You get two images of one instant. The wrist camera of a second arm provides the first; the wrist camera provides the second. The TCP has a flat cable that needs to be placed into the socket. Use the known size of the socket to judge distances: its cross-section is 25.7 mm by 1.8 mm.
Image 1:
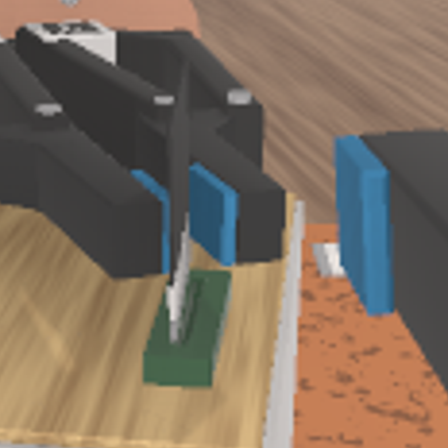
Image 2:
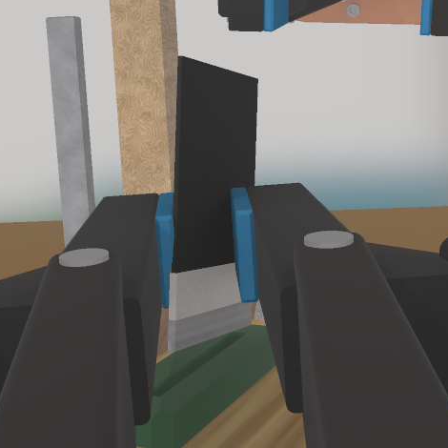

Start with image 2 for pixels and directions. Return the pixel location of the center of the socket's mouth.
(199,361)

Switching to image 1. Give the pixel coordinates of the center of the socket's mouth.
(190,310)

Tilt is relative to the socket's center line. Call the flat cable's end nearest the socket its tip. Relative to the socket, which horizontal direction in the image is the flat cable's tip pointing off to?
Right

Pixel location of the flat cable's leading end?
(181,296)

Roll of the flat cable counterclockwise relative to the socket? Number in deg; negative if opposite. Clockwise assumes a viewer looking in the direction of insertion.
+1

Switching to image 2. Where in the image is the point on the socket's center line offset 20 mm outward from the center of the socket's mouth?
(191,220)

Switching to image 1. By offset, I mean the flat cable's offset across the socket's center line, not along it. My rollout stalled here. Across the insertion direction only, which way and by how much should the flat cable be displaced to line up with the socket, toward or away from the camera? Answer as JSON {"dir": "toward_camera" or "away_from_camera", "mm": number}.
{"dir": "away_from_camera", "mm": 2}

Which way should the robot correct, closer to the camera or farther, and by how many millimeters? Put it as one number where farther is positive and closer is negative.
+2 mm

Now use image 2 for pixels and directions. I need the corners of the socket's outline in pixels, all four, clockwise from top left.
(146,393), (233,332), (244,333), (158,395)

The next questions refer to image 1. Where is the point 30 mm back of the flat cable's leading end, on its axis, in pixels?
(178,132)

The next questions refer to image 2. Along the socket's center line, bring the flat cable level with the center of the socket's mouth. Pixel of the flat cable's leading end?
(214,358)

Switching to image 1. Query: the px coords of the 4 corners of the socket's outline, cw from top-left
(194,279), (204,279), (186,345), (175,344)

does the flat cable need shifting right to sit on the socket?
yes

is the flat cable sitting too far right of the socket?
no

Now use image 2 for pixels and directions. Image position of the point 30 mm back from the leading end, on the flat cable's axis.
(220,122)

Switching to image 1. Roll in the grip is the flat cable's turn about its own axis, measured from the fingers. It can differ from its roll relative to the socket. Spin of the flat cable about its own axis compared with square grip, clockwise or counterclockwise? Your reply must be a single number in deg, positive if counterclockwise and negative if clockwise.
-26

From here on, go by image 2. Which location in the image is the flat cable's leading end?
(213,336)

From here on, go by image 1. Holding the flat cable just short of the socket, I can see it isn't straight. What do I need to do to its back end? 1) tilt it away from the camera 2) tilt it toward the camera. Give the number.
1

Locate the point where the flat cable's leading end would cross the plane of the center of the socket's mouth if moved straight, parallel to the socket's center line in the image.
(180,314)
